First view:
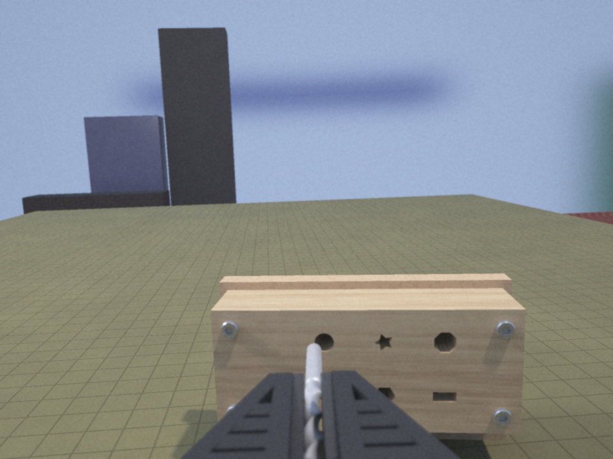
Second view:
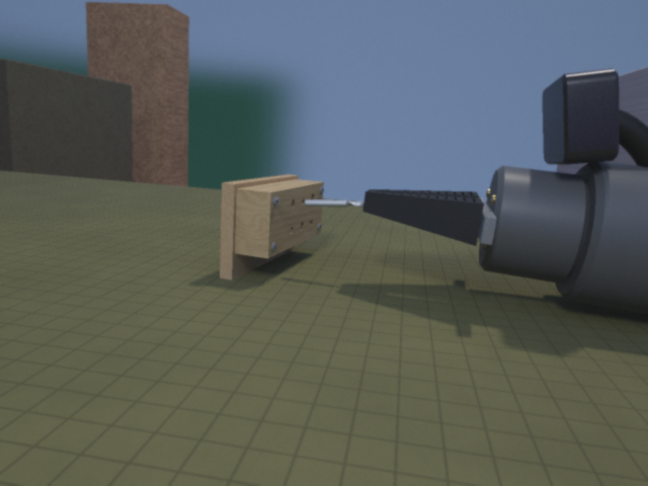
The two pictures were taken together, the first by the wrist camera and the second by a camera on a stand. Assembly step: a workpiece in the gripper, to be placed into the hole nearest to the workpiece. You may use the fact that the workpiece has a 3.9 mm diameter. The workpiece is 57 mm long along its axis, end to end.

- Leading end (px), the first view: (314,350)
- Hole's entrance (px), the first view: (324,342)
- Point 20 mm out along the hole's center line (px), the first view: (320,373)
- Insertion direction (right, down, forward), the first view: [0.08, -0.16, 0.98]
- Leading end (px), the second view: (305,203)
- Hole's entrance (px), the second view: (293,203)
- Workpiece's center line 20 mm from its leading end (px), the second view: (338,203)
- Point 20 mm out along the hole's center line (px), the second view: (324,207)
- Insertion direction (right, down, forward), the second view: [-0.95, -0.13, 0.30]
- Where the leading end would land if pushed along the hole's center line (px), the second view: (291,201)
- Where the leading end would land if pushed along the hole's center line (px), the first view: (316,337)

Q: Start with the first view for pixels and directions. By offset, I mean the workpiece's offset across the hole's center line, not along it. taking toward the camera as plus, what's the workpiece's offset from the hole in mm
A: +1.1 mm

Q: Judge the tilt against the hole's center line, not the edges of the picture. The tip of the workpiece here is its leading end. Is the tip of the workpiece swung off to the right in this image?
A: No.

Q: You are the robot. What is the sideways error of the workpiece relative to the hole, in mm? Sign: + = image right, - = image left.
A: -2.5 mm

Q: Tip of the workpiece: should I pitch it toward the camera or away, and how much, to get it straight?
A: Toward, 6°

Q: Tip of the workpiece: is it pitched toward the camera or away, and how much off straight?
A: Away, 6°

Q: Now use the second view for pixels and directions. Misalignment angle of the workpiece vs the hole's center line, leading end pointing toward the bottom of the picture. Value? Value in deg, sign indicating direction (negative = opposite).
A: 6
